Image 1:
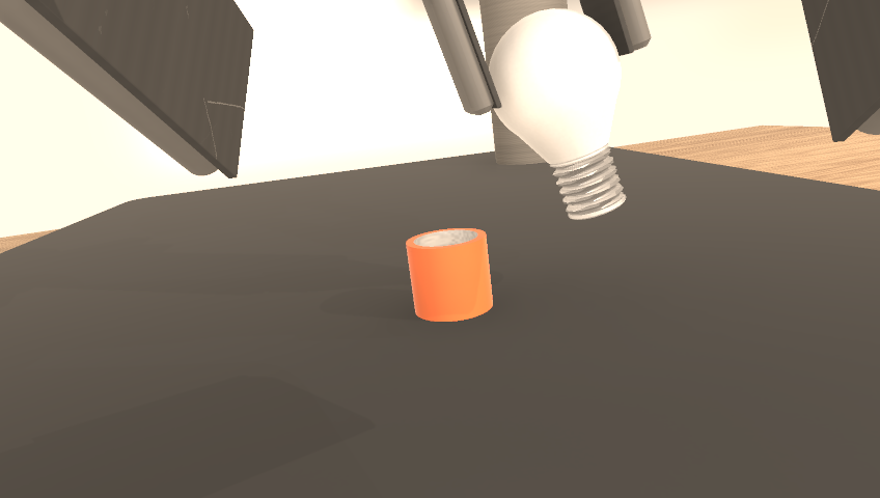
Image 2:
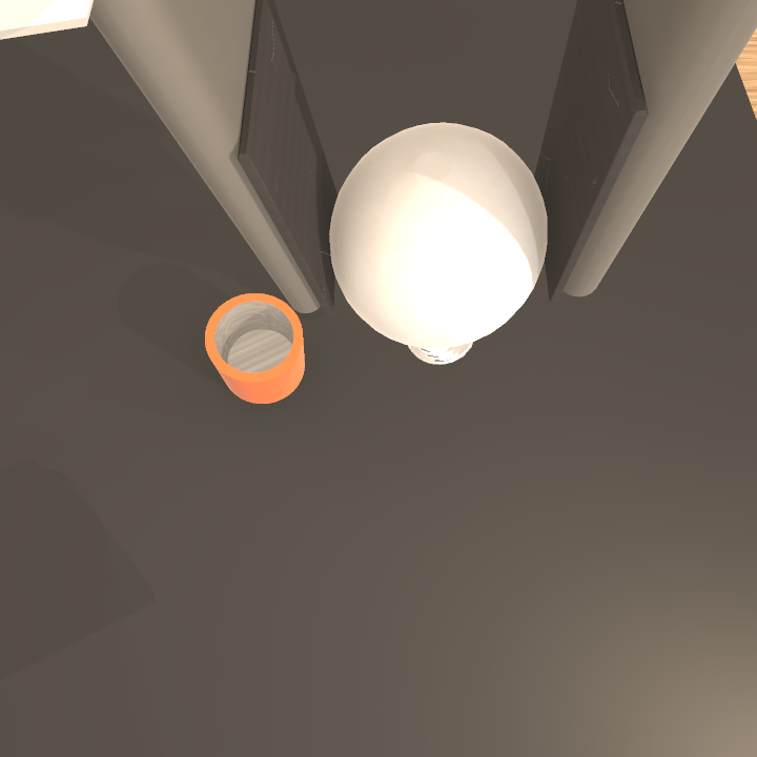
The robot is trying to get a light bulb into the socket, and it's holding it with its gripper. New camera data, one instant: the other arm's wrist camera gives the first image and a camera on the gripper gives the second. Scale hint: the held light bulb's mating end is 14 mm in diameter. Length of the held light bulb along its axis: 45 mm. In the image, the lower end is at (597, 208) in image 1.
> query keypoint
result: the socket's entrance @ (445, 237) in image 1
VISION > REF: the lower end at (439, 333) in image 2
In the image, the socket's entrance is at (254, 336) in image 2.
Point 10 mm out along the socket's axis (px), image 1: (440, 194)
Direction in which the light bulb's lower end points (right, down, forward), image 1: [0.38, 0.90, 0.24]

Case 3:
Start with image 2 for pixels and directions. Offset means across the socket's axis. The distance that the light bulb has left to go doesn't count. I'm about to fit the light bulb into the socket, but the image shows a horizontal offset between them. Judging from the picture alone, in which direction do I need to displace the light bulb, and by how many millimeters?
Left, 35.1 mm.
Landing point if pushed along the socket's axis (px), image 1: (597, 216)
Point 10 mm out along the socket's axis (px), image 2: (247, 314)
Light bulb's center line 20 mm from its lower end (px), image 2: (437, 283)

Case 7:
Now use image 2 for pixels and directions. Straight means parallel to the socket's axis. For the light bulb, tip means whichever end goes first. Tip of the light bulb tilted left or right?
Right

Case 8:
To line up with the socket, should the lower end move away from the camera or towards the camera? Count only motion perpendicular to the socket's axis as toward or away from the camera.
Towards

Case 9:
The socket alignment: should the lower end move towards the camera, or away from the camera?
Towards
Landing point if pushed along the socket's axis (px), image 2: (437, 336)
